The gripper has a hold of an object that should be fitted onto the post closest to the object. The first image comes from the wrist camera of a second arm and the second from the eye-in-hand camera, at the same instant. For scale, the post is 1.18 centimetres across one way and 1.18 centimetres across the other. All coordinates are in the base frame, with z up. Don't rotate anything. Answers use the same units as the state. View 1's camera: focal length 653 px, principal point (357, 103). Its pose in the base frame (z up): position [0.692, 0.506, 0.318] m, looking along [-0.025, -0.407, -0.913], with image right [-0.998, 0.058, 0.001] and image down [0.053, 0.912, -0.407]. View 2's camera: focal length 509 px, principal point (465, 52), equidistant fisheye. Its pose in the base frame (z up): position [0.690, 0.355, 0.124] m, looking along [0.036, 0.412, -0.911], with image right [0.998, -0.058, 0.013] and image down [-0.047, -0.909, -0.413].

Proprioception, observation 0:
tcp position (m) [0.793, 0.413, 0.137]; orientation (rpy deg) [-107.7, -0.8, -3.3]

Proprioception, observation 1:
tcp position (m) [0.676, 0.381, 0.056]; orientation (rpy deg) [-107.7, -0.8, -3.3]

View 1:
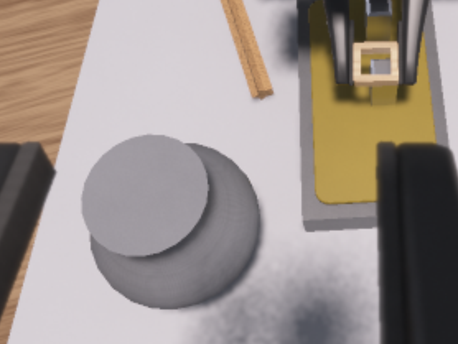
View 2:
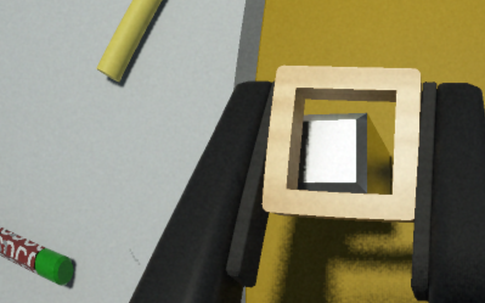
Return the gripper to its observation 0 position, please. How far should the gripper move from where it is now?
[0.117, 0.032, 0.081]
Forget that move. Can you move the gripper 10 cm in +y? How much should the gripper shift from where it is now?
[0.000, 0.100, 0.000]
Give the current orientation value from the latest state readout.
[-107.7, -0.8, -3.3]
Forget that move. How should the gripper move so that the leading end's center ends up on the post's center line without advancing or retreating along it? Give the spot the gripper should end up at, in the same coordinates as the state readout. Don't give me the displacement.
[0.672, 0.381, 0.056]
